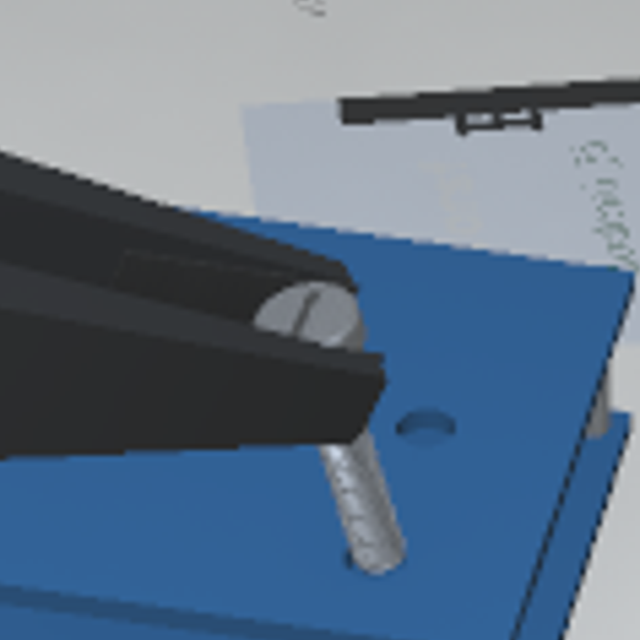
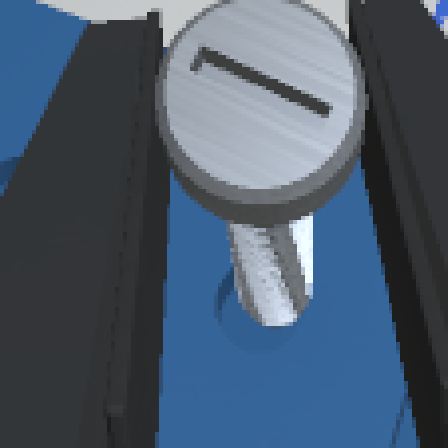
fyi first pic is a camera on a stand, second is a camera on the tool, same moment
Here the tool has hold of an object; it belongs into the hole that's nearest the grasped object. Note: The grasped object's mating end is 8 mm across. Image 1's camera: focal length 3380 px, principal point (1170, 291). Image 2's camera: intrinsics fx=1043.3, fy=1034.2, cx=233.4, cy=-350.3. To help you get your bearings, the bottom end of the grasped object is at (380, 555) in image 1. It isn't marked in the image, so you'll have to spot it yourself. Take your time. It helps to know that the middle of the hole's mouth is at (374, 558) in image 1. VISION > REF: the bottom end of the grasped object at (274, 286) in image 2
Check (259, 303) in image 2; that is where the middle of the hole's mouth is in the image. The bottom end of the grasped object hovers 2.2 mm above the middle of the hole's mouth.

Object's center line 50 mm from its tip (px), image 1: (306, 322)
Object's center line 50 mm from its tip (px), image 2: (260, 95)
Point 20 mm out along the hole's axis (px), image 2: (244, 204)
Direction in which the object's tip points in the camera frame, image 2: [0.05, 0.71, 0.70]
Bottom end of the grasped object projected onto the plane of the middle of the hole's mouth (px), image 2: (275, 296)
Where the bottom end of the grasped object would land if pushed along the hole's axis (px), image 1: (380, 565)
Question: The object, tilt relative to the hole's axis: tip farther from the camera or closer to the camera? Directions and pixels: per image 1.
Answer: Farther
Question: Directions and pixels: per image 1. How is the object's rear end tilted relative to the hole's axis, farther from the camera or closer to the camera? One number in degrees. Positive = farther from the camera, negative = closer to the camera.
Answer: -4
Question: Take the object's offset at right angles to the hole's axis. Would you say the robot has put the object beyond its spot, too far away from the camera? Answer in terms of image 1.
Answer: No
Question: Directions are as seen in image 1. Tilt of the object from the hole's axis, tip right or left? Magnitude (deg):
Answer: Right, 10°
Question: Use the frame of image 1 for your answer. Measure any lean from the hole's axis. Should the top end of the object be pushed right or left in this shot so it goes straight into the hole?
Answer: Right.
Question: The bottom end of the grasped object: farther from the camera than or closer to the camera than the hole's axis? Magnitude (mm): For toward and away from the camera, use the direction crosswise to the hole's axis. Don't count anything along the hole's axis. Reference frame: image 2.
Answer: 0 mm
